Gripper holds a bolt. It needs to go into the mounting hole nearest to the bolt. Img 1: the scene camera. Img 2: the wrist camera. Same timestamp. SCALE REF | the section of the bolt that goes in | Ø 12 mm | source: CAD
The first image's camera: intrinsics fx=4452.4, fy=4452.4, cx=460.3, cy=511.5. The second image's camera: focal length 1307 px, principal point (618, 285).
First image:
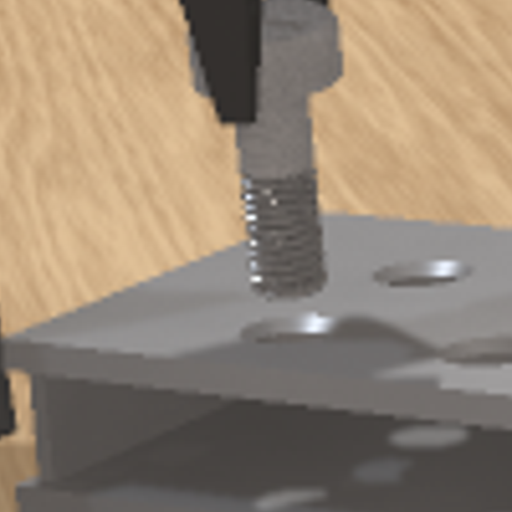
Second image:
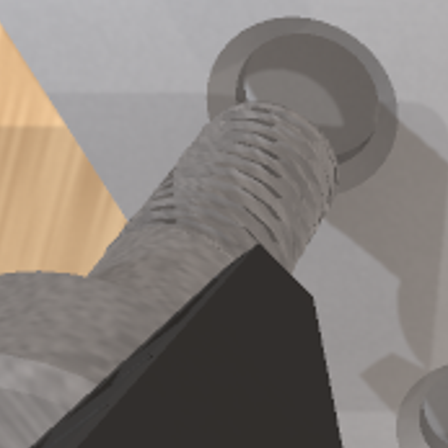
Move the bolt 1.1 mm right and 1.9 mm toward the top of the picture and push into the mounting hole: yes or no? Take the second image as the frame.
No. Swing the bolt's back end 5.8° right and 6.9° toward the top of the picture, pivoting on its tip. Then make that move, and push it straight in.
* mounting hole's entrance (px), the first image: (292, 329)
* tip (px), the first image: (289, 285)
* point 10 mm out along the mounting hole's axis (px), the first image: (287, 267)
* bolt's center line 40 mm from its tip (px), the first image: (264, 39)
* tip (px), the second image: (271, 162)
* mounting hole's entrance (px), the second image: (302, 110)
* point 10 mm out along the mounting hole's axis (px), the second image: (275, 151)
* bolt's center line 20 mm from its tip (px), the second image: (180, 297)
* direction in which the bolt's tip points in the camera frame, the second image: [0.10, -0.55, 0.83]
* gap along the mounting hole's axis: 7.6 mm
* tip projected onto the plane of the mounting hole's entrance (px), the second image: (292, 130)
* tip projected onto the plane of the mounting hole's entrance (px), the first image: (293, 333)
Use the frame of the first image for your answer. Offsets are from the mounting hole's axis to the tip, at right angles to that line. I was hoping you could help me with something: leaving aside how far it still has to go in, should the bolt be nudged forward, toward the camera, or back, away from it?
back
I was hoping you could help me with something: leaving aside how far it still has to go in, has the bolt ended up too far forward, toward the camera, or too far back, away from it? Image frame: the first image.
forward
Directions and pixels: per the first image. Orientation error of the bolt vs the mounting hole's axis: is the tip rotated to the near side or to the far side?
far side
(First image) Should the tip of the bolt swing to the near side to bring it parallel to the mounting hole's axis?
yes
